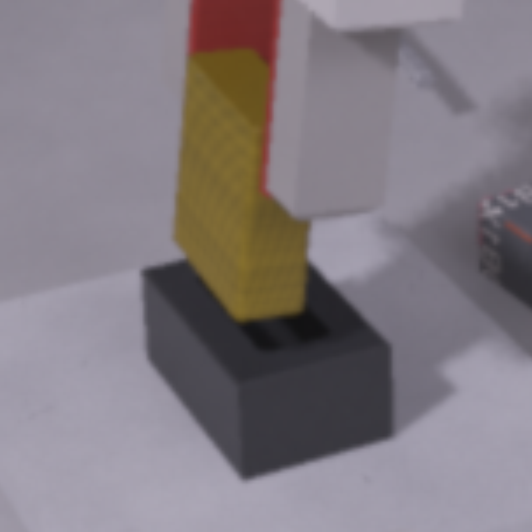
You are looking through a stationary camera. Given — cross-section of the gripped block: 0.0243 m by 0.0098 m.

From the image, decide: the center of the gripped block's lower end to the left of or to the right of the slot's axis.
Left
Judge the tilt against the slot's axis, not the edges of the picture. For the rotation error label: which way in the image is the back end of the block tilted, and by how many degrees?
Right, 7°
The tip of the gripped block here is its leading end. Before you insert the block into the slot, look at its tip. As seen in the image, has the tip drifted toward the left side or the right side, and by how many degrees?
The left side, 7 degrees
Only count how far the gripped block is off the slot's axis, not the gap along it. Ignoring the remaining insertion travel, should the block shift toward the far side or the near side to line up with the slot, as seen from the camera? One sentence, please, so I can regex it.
It should shift toward the far side.
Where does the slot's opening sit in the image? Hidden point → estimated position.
(262,304)
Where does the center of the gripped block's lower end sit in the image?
(236,274)
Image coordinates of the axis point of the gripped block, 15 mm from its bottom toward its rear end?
(245,173)
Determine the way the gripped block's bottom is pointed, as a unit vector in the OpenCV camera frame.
[-0.14, 0.92, 0.36]
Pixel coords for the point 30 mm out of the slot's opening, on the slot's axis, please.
(252,108)
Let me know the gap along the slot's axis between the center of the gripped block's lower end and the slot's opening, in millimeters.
9
